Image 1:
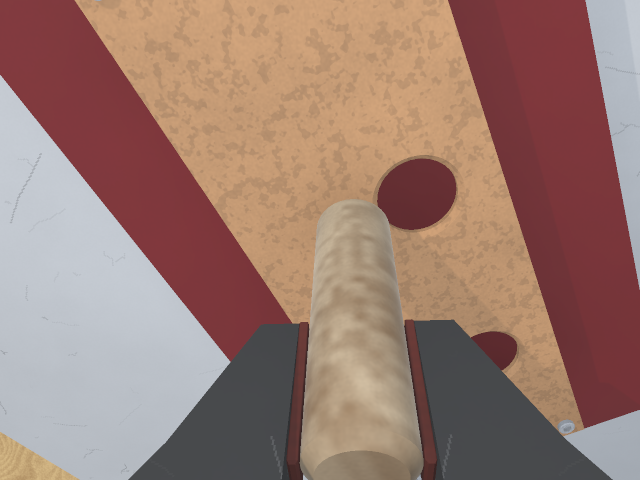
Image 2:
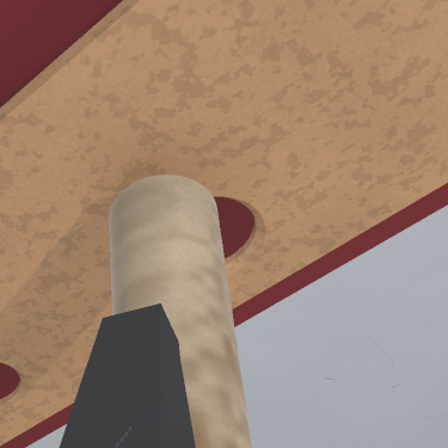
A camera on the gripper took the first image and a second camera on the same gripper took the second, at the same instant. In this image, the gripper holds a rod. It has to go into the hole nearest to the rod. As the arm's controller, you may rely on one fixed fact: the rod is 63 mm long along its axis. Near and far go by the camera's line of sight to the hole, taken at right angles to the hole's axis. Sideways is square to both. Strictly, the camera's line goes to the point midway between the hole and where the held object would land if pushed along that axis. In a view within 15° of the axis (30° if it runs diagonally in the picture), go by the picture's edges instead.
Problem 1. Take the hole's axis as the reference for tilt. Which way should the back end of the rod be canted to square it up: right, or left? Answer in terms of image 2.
It should be canted right.

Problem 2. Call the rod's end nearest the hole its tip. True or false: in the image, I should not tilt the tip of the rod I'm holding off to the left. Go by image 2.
False

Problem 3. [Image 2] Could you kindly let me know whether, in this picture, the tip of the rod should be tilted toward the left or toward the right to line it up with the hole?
The tip should be tilted toward the left.

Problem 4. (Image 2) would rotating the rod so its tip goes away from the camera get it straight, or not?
no

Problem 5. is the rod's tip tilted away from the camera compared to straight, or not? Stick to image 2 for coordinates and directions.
yes

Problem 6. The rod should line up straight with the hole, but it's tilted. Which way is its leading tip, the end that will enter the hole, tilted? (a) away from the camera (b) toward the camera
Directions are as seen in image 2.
a

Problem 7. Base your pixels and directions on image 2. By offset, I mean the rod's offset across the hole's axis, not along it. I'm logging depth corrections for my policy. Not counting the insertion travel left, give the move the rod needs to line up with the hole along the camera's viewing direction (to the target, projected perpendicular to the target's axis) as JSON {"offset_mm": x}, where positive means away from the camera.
{"offset_mm": 16.4}

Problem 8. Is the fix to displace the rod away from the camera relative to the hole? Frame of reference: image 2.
Yes

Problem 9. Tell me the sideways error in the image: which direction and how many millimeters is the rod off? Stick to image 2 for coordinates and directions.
Left, 5.0 mm
